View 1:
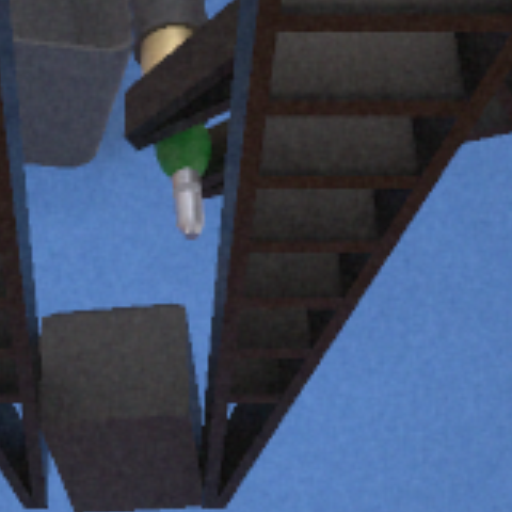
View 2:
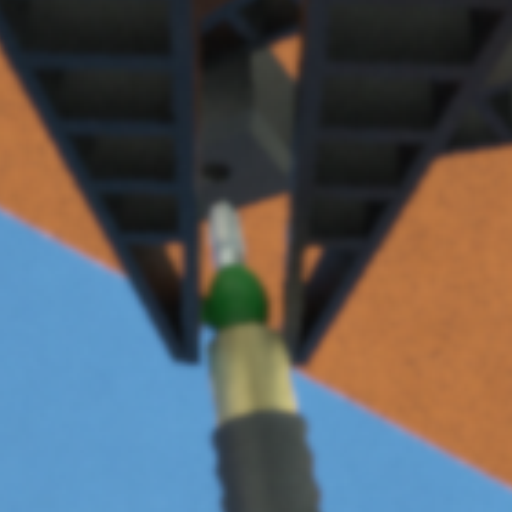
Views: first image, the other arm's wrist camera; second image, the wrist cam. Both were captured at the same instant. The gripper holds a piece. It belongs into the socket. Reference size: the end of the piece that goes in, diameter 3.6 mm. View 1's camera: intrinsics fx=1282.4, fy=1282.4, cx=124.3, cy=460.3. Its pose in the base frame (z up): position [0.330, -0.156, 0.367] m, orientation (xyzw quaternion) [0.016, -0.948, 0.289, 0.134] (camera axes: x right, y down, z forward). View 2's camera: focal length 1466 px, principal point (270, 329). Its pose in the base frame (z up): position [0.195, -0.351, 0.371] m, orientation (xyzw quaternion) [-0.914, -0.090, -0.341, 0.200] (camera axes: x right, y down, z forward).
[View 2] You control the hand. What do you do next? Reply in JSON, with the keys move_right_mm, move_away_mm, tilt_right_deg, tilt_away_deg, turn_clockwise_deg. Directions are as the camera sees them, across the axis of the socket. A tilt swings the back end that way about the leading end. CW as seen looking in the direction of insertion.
{"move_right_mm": -0.5, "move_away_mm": 9.0, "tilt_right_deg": -6, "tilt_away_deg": 0, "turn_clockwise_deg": 0}

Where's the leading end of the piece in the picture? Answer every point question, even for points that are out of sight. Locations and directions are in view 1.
(192, 235)

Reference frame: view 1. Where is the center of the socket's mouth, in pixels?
(135, 339)

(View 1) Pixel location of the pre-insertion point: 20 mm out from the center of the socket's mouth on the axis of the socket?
(133, 209)

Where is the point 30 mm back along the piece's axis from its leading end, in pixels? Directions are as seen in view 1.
(171, 42)

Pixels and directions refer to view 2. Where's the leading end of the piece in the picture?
(220, 207)

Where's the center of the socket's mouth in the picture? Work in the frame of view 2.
(215, 173)

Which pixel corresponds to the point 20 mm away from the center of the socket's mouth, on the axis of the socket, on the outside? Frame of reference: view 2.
(221, 310)

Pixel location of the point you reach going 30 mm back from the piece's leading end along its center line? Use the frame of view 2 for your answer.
(260, 441)

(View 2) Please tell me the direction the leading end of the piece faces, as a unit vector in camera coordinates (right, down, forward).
[-0.15, -0.85, 0.50]

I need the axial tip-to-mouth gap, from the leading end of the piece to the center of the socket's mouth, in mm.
11.8 mm

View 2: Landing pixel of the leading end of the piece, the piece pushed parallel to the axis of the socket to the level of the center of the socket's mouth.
(217, 127)

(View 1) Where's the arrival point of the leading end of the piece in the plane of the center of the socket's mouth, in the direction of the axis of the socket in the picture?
(195, 315)
